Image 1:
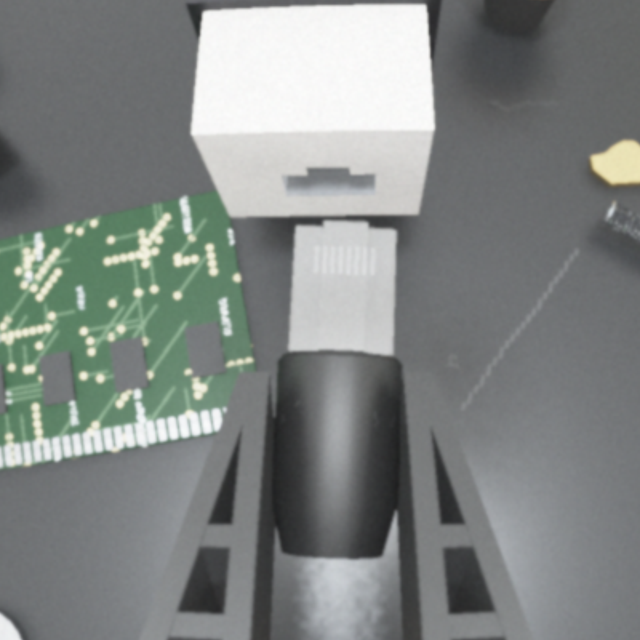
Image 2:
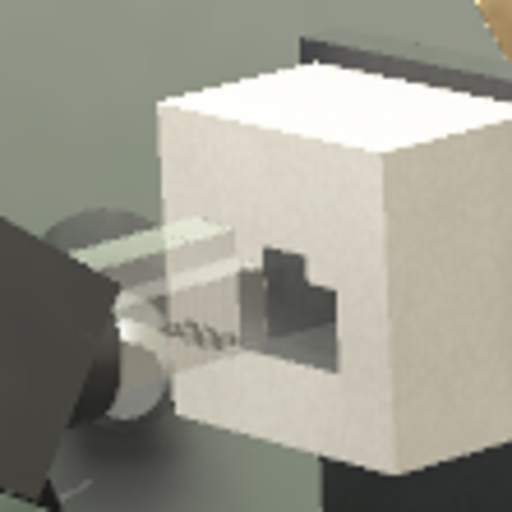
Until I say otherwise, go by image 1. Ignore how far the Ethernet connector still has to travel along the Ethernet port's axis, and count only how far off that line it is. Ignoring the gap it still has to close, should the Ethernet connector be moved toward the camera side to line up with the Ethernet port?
No
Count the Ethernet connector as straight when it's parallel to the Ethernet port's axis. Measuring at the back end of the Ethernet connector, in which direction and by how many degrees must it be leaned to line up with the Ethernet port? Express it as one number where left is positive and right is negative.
-2°
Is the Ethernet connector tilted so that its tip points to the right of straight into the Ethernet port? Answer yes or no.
yes
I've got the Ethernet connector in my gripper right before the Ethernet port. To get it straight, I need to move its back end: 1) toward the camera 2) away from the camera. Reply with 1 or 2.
1
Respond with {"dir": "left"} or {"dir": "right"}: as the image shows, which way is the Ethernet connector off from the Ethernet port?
{"dir": "right"}
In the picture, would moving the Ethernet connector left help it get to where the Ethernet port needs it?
Yes
